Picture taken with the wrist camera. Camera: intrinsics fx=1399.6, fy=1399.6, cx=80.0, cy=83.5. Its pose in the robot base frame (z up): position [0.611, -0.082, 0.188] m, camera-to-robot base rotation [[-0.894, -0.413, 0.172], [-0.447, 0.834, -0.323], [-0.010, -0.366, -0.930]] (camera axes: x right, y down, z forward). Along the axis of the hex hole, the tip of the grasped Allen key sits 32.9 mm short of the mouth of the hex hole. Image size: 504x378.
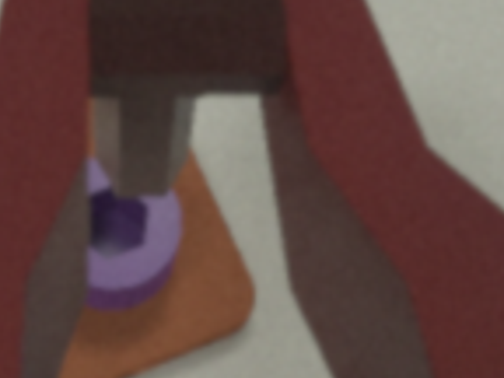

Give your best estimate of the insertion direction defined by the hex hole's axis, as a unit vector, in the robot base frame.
[0.00, 0.00, -1.00]
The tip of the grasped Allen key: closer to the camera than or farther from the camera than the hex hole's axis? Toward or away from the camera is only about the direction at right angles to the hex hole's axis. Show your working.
Tip at (141, 160), hex hole at (112, 221)
Gap along the axis ≈ 32.9 mm
Pushed straight in, it lands at (133, 243)
Its miss has a component of 21.0 px closer to the camera
Scale that way ≈ 7.72 px/mm
Offset = 21.0 / 7.72 = 2.7 mm
So: Closer
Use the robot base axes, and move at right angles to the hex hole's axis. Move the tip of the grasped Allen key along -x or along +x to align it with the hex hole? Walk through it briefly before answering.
Move right ≈ -2.8 mm, along [-0.93, -0.38, 0.00]
Move farther from the camera ≈ 2.7 mm, along [0.38, -0.93, 0.00]
x: -2.8 × -0.93 + 2.7 × 0.38 = 3.6 mm
So: +x
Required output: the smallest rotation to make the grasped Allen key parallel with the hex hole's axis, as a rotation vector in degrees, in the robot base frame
[0, -1, 0]
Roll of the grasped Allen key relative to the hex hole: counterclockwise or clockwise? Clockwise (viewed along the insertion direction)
Clockwise
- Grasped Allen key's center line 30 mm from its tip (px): (147, 45)
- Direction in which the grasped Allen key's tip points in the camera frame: [0.02, 0.37, 0.93]
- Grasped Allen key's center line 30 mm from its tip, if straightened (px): (152, 47)
